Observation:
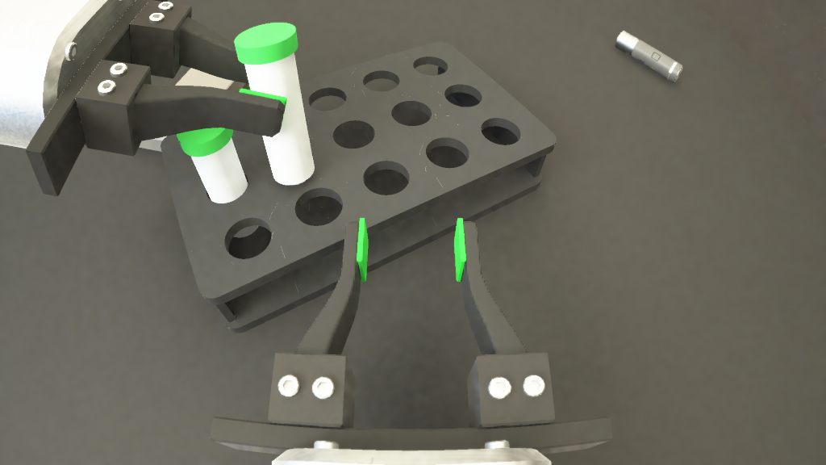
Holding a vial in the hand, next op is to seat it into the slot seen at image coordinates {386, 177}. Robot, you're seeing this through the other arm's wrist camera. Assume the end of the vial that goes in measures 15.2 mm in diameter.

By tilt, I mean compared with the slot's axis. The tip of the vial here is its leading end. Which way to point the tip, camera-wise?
Away from the camera.

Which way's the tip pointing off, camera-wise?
Toward the camera.

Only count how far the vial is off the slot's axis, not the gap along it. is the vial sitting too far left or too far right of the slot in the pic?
too far left

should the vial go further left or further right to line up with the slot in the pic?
further right

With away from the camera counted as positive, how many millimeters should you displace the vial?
-7 mm

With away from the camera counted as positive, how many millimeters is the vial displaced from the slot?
7 mm

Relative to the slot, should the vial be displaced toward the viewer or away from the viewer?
Toward the viewer
